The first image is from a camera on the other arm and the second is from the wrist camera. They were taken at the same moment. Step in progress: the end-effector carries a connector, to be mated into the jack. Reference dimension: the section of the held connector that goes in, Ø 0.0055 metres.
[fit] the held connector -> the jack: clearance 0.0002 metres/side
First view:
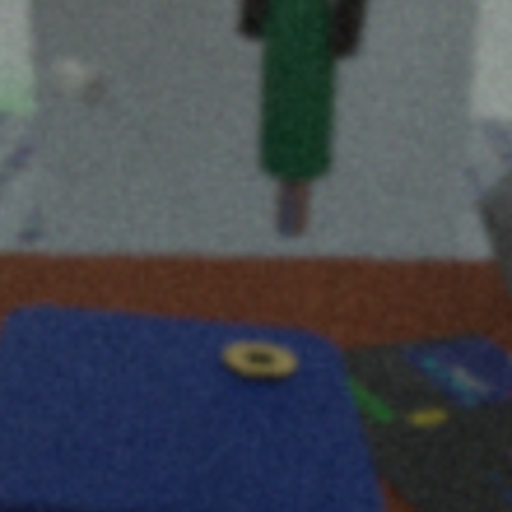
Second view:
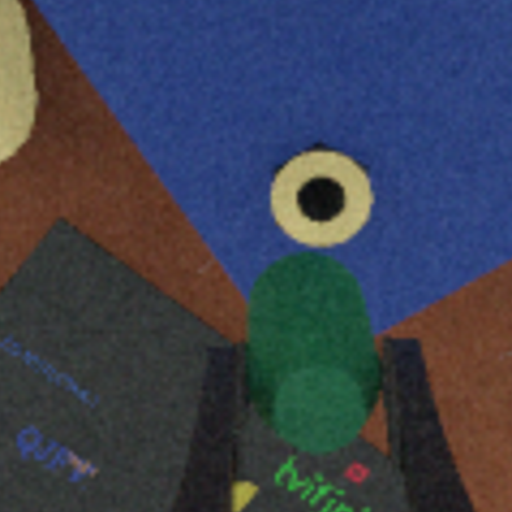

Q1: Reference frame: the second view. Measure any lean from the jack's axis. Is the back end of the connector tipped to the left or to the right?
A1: right
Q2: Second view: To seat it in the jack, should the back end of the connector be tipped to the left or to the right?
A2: left
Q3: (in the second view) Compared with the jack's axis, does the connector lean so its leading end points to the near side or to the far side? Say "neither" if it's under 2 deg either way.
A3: far side
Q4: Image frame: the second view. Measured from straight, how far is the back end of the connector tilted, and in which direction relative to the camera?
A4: 9°, toward the camera
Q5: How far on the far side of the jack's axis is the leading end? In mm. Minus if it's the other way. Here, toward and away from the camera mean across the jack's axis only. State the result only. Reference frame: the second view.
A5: -0.4
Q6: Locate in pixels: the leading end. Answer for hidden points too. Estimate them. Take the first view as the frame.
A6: (291, 232)
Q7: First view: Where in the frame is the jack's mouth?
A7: (260, 358)
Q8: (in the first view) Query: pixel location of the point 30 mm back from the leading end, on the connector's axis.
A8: (300, 45)
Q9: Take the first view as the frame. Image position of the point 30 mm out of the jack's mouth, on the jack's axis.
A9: (284, 185)
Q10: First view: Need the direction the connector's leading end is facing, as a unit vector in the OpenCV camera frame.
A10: [-0.04, 0.86, 0.52]
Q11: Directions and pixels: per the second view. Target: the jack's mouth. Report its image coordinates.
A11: (321, 199)
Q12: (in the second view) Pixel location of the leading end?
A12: (302, 279)
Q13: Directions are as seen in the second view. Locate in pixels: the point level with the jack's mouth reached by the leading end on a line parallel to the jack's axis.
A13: (299, 197)
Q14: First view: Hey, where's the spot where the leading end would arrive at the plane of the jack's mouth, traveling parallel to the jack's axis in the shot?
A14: (272, 363)
